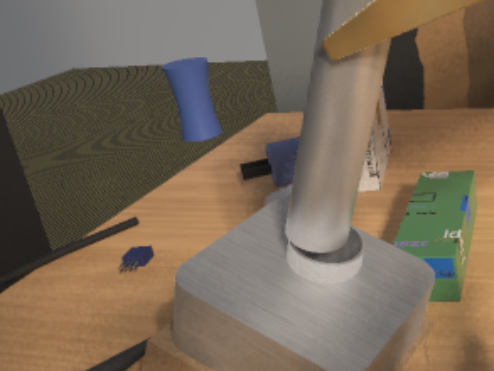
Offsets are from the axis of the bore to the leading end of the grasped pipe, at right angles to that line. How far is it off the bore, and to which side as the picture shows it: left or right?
4 mm to the left
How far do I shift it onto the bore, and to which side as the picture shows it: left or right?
4 mm to the right
